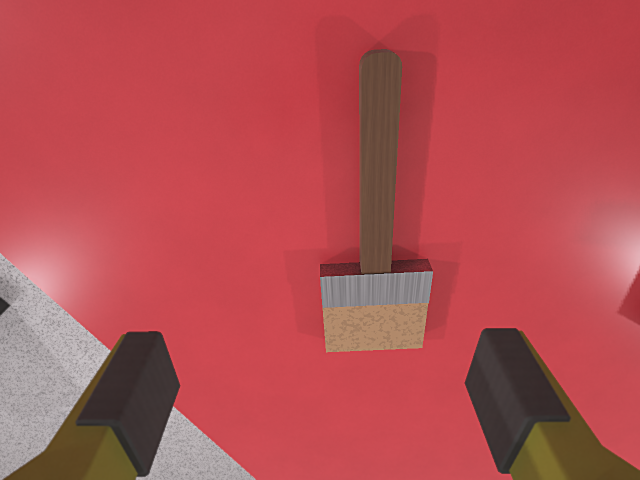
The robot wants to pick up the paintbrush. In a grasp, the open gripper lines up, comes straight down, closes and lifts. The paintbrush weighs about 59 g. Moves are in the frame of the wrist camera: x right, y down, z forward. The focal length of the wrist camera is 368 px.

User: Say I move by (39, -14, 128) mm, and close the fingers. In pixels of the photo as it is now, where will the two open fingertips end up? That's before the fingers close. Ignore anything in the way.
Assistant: (315, 271) and (449, 269)

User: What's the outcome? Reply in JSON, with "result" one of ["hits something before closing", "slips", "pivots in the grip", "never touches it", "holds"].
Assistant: {"result": "holds"}

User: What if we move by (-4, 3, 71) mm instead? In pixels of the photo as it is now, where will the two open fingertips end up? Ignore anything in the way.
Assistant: (223, 317) and (401, 315)

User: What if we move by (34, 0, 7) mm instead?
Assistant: (293, 352) and (575, 350)

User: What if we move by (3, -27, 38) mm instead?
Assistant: (220, 257) and (439, 255)

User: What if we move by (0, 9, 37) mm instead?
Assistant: (210, 353) and (432, 351)
